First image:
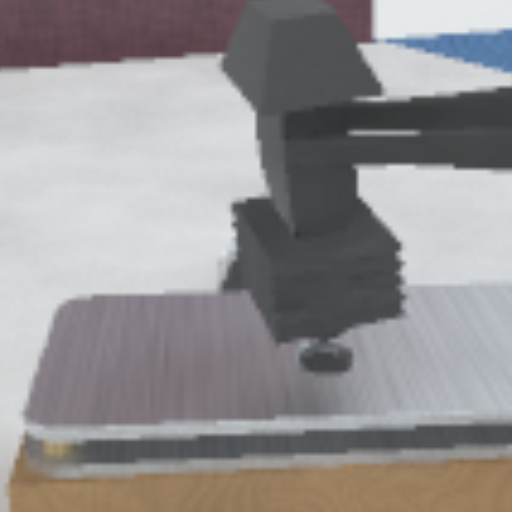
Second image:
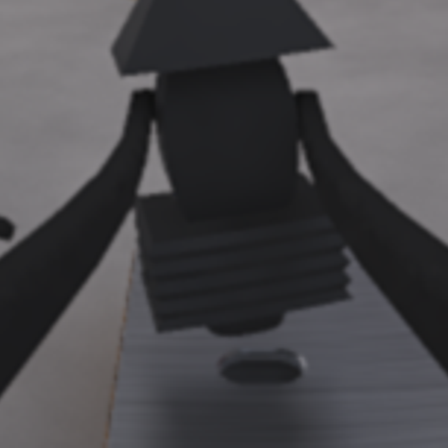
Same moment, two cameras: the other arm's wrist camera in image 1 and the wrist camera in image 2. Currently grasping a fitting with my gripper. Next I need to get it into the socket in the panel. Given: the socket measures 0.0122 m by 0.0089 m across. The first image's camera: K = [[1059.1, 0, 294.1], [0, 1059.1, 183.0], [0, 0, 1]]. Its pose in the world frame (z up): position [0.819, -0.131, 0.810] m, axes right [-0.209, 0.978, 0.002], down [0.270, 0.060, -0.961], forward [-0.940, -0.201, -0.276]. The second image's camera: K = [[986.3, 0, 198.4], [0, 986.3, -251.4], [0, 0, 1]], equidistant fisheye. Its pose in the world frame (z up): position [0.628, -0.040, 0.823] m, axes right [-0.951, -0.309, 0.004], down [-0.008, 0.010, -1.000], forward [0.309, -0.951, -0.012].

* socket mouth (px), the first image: (325, 357)
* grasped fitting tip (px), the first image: (320, 323)
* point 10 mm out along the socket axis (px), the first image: (326, 302)
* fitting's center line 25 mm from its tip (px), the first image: (307, 184)
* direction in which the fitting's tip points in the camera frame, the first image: [0.09, 0.92, 0.38]
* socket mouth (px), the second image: (261, 366)
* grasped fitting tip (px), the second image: (245, 322)
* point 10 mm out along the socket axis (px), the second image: (263, 312)
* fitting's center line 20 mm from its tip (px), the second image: (232, 200)
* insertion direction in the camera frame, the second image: [0.00, 1.00, 0.01]
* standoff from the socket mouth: 7.4 mm
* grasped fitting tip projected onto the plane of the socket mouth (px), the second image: (244, 361)
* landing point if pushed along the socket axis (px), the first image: (320, 364)
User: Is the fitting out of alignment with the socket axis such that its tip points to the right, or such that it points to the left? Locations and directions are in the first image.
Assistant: right
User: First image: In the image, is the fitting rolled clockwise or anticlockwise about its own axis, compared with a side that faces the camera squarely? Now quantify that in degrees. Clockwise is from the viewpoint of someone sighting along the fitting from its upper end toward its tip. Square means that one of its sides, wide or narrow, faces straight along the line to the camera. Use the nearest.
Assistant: Unclear from this view: somewhere between 0° and 32° anticlockwise. A closer look or another angle would help.
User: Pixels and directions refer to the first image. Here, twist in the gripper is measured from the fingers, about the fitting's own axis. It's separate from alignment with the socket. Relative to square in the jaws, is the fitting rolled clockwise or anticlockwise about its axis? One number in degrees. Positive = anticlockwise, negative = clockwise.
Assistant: 10
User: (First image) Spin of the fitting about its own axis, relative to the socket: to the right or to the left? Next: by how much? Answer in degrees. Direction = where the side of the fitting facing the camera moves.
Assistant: right, 10°
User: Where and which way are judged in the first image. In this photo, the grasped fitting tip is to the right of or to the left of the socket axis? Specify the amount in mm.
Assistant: left, 0.9 mm
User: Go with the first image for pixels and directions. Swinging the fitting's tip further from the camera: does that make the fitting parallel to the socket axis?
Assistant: no
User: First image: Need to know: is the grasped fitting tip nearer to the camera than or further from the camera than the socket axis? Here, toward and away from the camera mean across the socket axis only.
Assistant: nearer
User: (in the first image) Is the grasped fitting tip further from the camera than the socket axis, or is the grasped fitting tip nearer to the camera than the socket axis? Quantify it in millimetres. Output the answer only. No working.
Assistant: nearer, 2.7 mm
